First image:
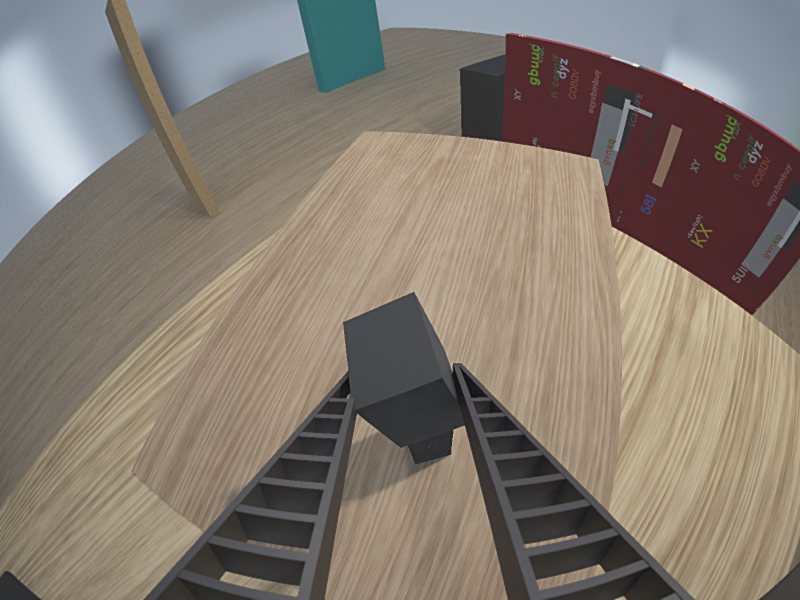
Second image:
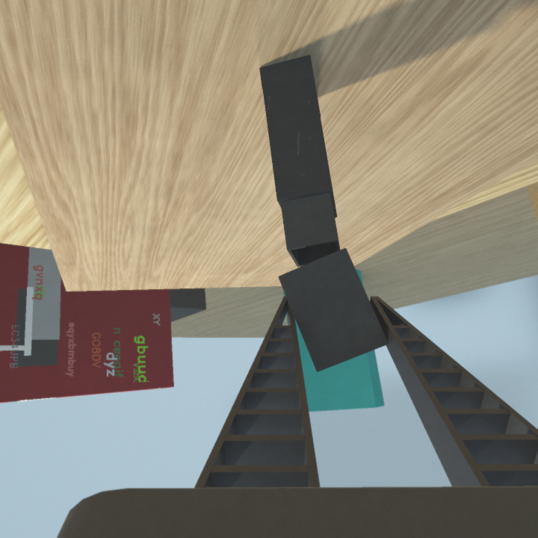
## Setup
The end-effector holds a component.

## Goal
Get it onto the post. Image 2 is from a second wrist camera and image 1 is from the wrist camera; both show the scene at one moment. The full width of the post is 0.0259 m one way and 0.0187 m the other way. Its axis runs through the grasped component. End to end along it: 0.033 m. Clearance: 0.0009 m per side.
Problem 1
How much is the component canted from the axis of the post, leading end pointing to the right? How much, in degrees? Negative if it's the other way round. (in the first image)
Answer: 15

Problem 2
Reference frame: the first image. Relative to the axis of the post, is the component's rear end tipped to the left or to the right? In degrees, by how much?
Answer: left, 15°

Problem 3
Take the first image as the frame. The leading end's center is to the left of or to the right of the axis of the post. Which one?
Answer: right

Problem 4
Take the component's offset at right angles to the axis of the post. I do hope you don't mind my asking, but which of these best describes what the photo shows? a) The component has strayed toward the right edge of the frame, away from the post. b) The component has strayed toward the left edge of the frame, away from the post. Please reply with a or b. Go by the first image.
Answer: a

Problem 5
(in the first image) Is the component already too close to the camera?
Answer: Yes

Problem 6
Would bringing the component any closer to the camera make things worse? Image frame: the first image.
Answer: Yes

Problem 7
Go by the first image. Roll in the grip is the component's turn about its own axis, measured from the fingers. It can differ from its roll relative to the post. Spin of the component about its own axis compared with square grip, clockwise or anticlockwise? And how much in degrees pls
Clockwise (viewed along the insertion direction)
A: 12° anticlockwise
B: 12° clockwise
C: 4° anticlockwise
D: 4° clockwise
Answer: A

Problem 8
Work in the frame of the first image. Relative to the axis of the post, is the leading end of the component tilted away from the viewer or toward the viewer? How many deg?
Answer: toward, 7°

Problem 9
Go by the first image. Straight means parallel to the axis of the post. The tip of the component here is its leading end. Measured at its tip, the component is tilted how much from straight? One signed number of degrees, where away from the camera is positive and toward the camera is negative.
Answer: -7°
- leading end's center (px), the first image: (424, 396)
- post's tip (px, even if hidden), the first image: (418, 385)
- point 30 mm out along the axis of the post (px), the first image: (411, 346)
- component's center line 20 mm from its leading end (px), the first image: (403, 370)
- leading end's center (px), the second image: (314, 267)
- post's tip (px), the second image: (316, 254)
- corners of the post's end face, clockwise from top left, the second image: (286, 249), (338, 240), (341, 259), (297, 267)
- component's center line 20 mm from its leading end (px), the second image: (336, 318)
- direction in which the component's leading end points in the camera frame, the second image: [-0.37, -0.91, 0.17]
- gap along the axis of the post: 7.1 mm
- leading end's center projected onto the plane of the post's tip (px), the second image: (312, 249)
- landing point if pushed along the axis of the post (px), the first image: (425, 403)

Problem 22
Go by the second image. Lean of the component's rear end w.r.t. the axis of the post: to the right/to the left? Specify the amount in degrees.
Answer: right, 14°

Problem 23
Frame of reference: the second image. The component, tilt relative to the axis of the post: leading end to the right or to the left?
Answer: left
